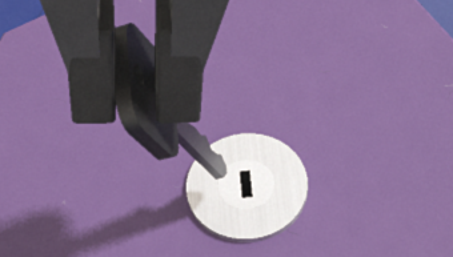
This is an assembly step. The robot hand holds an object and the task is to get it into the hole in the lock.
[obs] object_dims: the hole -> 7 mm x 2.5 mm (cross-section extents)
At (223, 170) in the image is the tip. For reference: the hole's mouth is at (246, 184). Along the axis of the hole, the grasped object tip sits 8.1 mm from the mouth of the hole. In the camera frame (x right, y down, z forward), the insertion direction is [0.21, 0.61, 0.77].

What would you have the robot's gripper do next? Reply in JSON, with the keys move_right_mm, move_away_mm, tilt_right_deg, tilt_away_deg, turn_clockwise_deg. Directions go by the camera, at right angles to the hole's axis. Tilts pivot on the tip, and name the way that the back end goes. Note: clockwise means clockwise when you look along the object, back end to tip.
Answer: {"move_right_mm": 4.2, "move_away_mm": 0.3, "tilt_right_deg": 15, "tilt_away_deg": 7, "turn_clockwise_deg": 0}

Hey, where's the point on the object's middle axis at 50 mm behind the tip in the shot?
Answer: (122, 67)

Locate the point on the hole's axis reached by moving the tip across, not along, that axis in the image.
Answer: (242, 165)

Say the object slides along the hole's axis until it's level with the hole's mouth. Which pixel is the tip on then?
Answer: (227, 188)
